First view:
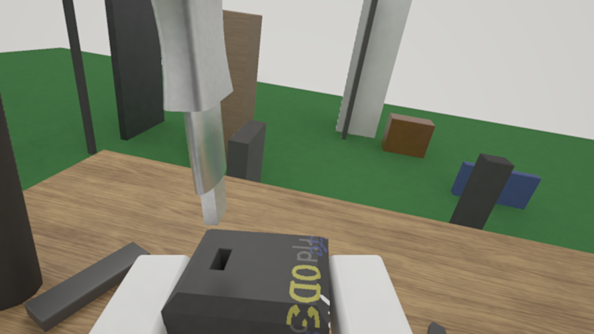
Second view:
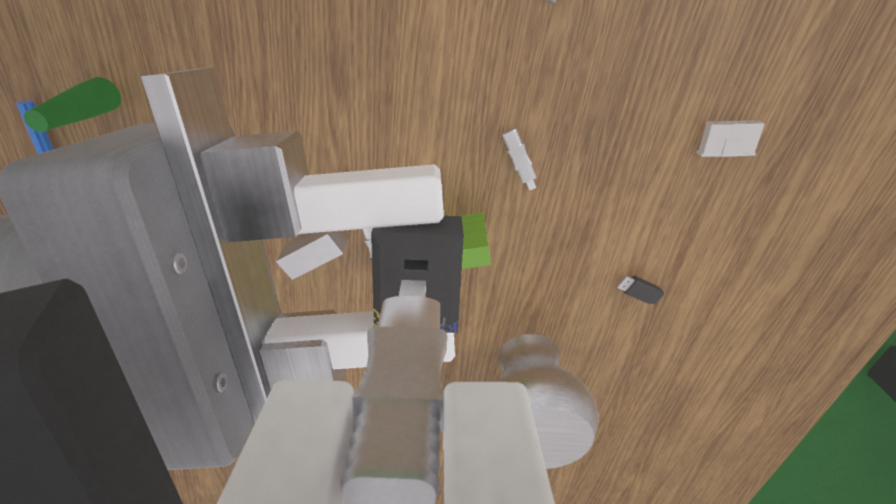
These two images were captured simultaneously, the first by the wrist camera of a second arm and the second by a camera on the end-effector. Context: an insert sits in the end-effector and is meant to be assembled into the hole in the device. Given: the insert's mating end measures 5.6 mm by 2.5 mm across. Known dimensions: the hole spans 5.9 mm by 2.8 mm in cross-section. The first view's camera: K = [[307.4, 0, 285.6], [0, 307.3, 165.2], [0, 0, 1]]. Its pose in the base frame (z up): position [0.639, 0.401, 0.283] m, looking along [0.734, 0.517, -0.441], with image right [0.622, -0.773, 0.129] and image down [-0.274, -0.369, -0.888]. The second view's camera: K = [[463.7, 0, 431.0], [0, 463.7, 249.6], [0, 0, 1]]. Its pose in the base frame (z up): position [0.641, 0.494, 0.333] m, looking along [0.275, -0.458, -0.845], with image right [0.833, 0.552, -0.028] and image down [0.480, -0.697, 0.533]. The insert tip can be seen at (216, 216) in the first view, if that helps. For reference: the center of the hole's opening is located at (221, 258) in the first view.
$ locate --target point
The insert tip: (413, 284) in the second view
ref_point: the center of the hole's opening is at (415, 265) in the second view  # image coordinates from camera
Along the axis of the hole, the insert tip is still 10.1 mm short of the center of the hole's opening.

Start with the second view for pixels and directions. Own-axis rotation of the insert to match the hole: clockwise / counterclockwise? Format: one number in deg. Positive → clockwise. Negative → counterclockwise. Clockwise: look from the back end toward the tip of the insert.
0

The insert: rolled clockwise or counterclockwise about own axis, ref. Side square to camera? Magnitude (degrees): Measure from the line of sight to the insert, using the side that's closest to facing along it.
5° counterclockwise

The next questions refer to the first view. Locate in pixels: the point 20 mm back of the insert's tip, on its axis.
(203, 111)

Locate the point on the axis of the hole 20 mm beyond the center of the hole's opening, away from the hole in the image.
(210, 168)

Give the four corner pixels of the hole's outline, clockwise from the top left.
(219, 248), (232, 249), (223, 270), (209, 268)

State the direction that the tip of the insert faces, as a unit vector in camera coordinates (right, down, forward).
[0.00, 0.90, 0.43]

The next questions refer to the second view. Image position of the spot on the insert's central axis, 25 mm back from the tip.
(405, 352)

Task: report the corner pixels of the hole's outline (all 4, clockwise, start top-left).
(404, 259), (427, 260), (427, 270), (404, 269)

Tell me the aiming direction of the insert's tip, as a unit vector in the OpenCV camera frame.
[0.02, -0.42, 0.91]

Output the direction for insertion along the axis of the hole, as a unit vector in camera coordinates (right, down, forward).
[0.02, -0.42, 0.91]

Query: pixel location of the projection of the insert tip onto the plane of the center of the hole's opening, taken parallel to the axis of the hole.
(416, 265)

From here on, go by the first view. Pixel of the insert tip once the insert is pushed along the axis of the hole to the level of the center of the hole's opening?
(221, 258)
